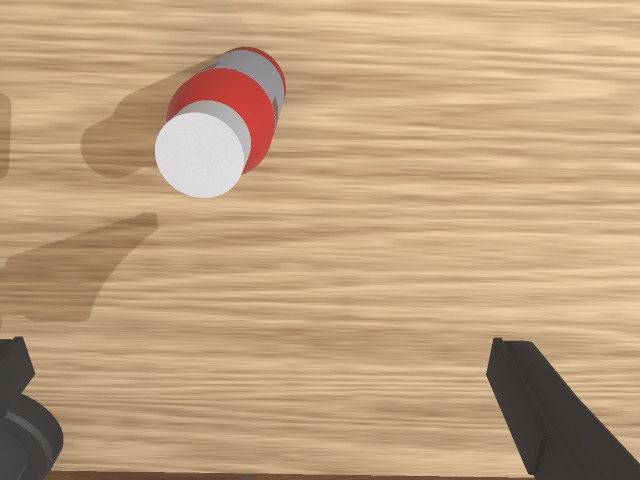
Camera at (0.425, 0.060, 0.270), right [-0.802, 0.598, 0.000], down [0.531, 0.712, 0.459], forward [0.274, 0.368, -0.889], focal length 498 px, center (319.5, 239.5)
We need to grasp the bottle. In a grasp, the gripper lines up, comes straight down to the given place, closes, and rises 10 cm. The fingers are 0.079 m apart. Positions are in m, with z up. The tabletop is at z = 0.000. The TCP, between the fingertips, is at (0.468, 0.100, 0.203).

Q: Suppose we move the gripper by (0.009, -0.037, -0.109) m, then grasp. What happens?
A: It slips out as the fingers close.

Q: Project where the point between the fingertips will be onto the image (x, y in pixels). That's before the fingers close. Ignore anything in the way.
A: (205, 90)

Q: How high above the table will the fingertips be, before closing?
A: 0.094 m

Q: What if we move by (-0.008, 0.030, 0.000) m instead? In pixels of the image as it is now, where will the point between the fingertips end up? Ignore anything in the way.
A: (393, 434)

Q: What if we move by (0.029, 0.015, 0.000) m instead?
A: (194, 469)

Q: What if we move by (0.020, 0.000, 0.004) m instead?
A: (169, 423)

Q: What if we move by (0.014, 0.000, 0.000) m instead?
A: (199, 390)

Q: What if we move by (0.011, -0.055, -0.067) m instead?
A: (118, 67)

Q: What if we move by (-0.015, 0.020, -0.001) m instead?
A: (394, 383)

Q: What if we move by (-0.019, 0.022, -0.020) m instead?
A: (402, 314)
